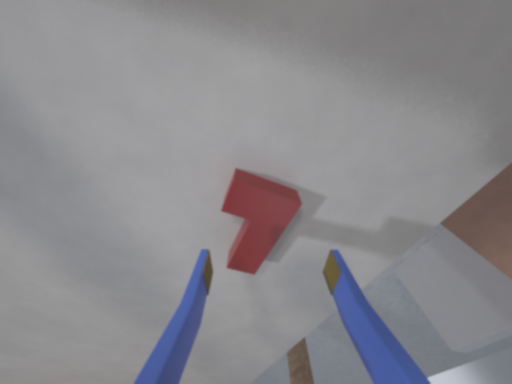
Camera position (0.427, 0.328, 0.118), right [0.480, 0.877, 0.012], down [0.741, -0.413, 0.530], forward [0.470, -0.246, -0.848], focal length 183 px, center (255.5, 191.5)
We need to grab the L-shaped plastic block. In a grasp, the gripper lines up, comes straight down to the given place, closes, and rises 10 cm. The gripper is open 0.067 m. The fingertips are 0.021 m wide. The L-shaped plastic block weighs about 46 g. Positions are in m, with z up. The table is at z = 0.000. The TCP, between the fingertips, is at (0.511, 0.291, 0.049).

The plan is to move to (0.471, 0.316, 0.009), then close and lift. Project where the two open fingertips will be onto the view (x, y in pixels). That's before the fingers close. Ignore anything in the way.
(218, 160) and (323, 161)

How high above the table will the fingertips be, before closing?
0.009 m

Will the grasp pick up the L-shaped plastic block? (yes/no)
no
